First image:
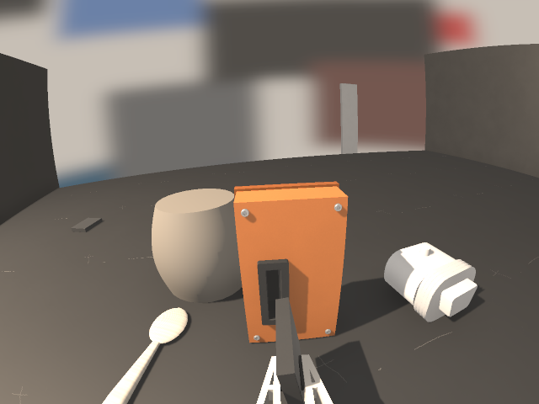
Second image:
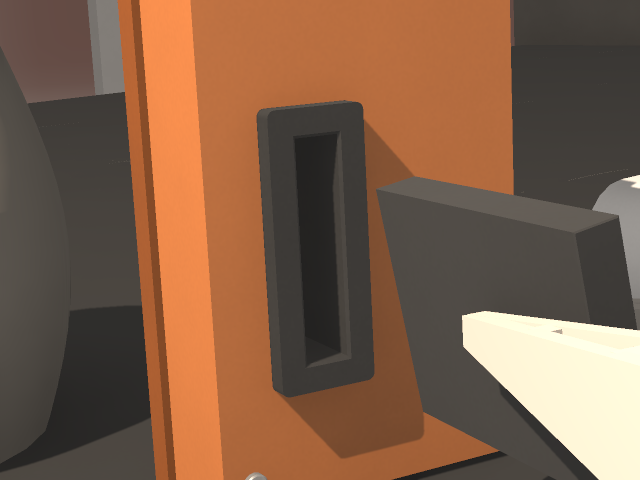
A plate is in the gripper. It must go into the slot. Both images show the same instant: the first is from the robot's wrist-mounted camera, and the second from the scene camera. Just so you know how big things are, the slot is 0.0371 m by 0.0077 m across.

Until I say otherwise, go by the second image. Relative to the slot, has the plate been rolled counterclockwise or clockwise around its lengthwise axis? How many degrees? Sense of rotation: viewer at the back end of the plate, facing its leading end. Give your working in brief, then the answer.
Across its leading end, its midline runs from (394, 182) to (440, 403)
Matched to the slot, that would run from (412, 178) to (423, 409)
So it's rolled about 10° counterclockwise
Final answer: counterclockwise, 10°

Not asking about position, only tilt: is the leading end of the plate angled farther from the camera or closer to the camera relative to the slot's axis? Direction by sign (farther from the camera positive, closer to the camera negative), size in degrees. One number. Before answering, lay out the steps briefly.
Leading end at (418, 295)
10 mm back along its center line: (452, 307)
If it were straight, that would be at (455, 308)
The difference has a component of 3.1 px closer to the camera
At about 5.52 px/mm, that's 3.1 / 5.52 = 0.6 mm
Its back end leans asin(0.6 / 10) = 3° that way, so its leading end points farther from the camera
Final answer: +3

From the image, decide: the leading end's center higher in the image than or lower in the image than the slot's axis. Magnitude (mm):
lower, 1.9 mm

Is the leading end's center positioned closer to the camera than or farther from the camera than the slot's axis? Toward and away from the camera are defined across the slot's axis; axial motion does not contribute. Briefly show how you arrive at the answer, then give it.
The second image: leading end at (418, 295), slot at (323, 250)
The first image: leading end at (288, 323), slot at (274, 296)
Let g be the gap along the axis, d the offset away from the second image's camera, and s the offset downward in the second image
s ≈ 1.9 mm
In the second image it looks 15.9 mm out along the axis: 0.51 g + 0.86 d - 0.01 s = 15.9
In the first image it looks 6.0 mm across the axis (right is positive): 0.89 d - 0.46 s = 6.0
Solving: g = 18.2 mm, d = 7.7 mm
Final answer: farther

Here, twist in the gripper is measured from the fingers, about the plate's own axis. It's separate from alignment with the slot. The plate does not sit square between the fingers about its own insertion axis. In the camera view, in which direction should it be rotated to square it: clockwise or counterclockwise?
Clockwise

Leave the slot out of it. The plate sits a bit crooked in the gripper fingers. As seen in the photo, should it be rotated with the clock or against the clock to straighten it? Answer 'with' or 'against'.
with
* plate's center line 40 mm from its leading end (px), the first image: (292, 382)
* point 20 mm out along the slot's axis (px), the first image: (276, 319)
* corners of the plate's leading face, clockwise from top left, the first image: (275, 299), (288, 296), (299, 343), (288, 345)
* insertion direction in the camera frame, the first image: [-0.04, -0.31, 0.95]
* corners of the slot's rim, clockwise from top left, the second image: (295, 138), (338, 134), (348, 356), (308, 364)
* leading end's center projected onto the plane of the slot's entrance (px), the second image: (357, 274)
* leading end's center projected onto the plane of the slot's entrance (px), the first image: (285, 302)

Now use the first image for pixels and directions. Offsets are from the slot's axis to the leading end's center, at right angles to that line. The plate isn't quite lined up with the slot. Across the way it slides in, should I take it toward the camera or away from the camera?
toward

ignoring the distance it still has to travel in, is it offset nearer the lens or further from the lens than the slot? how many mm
further from the lens, 5.4 mm
